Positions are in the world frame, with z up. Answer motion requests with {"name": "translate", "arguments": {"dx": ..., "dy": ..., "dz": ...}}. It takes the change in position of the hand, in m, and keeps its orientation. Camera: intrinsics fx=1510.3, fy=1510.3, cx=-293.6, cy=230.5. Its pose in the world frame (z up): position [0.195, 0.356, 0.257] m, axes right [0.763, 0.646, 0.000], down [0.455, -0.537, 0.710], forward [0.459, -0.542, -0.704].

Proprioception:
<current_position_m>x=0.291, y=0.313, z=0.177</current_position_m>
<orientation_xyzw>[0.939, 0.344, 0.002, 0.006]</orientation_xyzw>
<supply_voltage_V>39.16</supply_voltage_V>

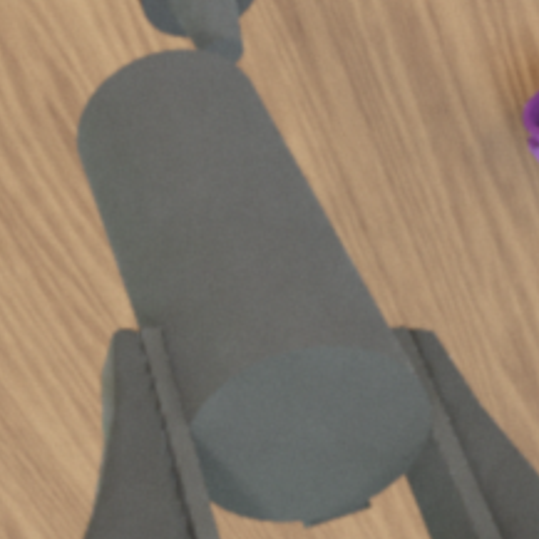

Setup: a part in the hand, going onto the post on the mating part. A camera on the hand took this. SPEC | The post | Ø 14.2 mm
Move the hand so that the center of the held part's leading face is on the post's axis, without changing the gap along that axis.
{"name": "translate", "arguments": {"dx": 0.007, "dy": 0.005, "dz": 0.000}}
